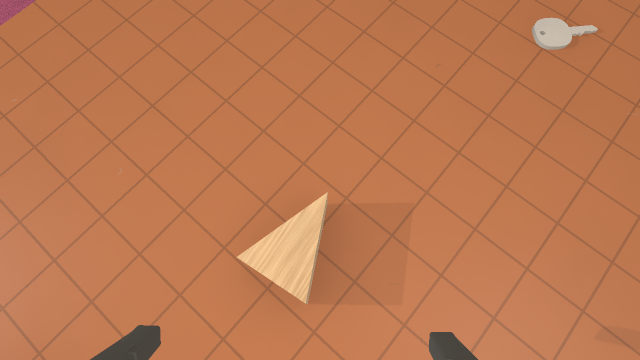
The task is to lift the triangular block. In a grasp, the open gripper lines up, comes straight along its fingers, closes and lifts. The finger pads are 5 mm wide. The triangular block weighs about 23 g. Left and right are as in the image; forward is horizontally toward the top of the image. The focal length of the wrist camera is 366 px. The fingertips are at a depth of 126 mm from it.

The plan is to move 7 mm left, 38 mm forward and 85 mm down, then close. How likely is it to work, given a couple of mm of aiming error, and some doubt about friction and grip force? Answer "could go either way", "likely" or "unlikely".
likely
